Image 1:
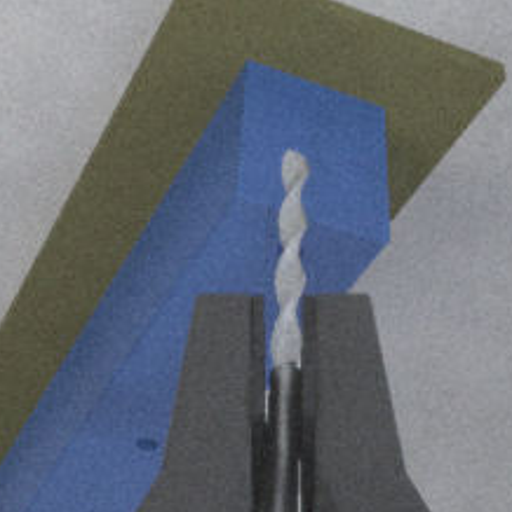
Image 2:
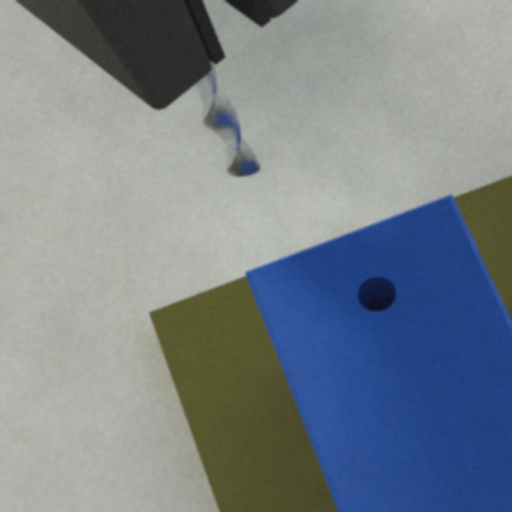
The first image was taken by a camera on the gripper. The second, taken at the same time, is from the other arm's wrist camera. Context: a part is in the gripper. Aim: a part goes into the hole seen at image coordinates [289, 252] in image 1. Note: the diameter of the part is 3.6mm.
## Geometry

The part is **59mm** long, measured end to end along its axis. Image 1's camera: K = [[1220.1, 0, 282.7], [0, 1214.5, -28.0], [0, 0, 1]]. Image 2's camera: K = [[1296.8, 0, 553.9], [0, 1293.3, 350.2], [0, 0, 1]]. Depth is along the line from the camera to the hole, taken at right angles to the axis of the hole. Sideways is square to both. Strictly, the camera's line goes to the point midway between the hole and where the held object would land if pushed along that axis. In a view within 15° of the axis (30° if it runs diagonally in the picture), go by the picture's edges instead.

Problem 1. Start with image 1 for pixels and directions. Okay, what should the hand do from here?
Swing the part's tail end 3° away from the viewer, pivoting on its leading end. Shift the part 20.2 mm away from the viewer. Then guide it straight in.
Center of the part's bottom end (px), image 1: [296, 157]
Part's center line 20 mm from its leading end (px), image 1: [290, 281]
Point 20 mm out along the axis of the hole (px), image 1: [285, 380]
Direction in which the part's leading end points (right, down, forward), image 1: [0.04, -0.59, 0.81]
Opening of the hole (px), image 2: [376, 294]
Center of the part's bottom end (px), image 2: [244, 170]
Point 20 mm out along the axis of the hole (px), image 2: [350, 197]
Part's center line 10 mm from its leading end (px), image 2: [218, 115]
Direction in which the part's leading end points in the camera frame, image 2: [0.03, 0.41, 0.91]
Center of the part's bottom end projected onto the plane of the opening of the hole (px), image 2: [245, 173]
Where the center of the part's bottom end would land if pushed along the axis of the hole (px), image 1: [296, 153]
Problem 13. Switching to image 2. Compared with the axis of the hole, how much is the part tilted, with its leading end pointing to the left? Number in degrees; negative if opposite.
-2
